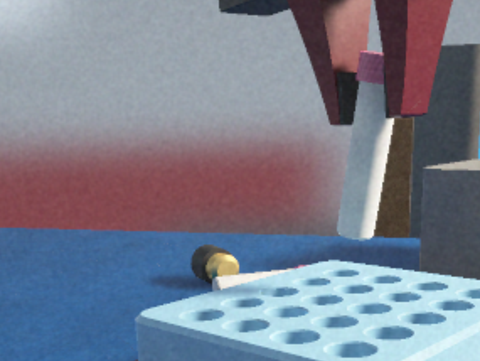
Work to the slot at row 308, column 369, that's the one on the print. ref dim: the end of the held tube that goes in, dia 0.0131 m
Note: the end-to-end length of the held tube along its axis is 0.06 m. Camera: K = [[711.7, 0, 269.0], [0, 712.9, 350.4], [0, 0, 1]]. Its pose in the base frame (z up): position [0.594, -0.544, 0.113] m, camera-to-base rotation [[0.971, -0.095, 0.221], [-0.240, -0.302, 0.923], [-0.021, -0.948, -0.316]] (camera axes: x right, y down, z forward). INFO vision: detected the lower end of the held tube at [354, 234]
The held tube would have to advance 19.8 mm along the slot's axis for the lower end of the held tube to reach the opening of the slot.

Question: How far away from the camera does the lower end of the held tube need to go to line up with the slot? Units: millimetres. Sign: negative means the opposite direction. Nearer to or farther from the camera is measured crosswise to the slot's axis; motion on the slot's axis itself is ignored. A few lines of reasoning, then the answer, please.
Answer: Tip at [354, 234], slot at [369, 308]
Gap along the axis ≈ 19.8 mm
Pushed straight in, it lands at [353, 289]
Its miss has a component of 18.8 px away from the camera
Scale that way ≈ 0.71 px/mm
Offset = 18.8 / 0.71 = 26.5 mm
Answer: -26.5

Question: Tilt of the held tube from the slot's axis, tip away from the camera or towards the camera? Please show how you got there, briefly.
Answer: If it were straight, the held tube would be seen about 81° from end-on
It's seen about 74° from end-on
Its top leans 81 - 74 = 7° towards the camera, so its tip points away from the camera
Answer: Away

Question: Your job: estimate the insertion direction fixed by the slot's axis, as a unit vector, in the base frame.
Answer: [0.00, 0.00, -1.00]

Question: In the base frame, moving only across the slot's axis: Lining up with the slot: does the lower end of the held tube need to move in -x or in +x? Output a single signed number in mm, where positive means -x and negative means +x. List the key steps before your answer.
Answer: Move right ≈ 5.5 mm, along [0.93, -0.36, 0.00]
Move away from the camera ≈ -26.6 mm, along [0.36, 0.93, 0.00]
x: 5.5 × 0.93 + -26.6 × 0.36 = -4.5 mm
Answer: 4.5

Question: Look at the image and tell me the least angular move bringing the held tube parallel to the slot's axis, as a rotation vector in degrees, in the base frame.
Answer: [-9, -5, 0]

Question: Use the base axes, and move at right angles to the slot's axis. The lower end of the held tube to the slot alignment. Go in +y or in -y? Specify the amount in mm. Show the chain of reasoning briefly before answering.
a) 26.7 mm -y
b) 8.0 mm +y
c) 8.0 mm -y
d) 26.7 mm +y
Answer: Move right ≈ 5.5 mm, along [0.93, -0.36, 0.00]
Move away from the camera ≈ -26.6 mm, along [0.36, 0.93, 0.00]
y: 5.5 × -0.36 + -26.6 × 0.93 = -26.7 mm
Answer: a

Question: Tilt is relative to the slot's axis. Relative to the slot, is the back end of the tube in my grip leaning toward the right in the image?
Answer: Yes

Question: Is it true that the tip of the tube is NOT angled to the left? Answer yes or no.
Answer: no
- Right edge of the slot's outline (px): [390, 308]
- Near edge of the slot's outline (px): [369, 313]
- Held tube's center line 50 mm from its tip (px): [379, 87]
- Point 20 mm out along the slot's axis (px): [370, 247]
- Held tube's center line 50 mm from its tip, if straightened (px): [357, 85]
